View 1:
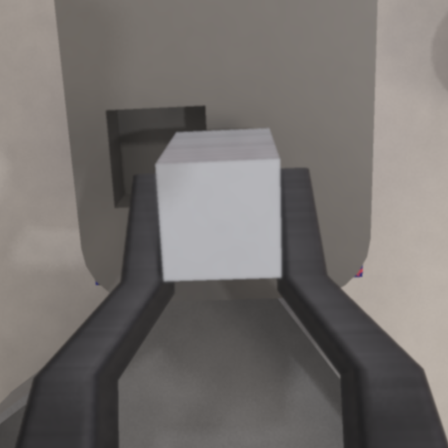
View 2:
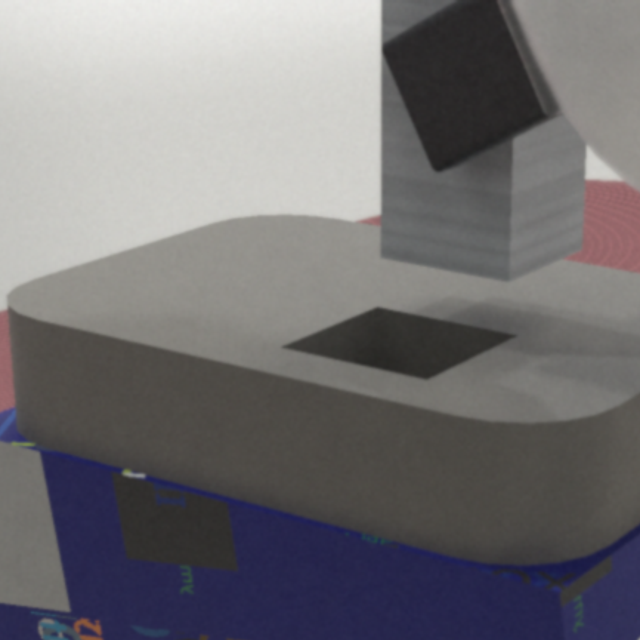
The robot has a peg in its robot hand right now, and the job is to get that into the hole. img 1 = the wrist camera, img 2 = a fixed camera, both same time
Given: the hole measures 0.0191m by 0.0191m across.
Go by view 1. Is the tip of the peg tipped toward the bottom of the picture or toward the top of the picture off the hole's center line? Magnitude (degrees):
0 degrees
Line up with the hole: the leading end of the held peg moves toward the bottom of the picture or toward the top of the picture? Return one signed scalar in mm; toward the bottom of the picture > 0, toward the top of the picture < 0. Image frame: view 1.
-2.0
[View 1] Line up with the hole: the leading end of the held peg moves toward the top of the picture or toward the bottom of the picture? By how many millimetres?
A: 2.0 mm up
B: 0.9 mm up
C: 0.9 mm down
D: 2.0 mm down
A
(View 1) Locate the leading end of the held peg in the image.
[224, 176]
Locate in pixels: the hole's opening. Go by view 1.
[158, 158]
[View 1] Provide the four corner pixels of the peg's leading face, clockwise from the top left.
[176, 132], [269, 128], [270, 219], [181, 222]
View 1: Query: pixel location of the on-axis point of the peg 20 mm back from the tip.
[222, 200]
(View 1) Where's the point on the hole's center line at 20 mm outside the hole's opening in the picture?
[146, 177]
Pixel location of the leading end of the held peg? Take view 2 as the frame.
[482, 254]
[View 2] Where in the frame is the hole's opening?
[401, 341]
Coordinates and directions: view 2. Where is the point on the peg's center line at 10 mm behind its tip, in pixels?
[484, 166]
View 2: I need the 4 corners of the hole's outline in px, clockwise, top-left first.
[279, 347], [377, 306], [518, 335], [427, 380]
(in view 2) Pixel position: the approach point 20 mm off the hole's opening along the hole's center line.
[402, 160]
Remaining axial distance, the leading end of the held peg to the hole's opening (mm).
7.5 mm
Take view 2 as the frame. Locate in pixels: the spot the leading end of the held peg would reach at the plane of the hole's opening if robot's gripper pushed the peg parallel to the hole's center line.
[481, 318]
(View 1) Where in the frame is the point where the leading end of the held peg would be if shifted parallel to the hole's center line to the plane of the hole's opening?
[225, 169]
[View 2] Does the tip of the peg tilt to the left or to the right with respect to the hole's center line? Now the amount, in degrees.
0 degrees
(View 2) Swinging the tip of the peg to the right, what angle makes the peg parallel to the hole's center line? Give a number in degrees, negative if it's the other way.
0
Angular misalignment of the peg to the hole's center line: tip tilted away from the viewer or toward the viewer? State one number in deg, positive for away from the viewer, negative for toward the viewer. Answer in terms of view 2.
0
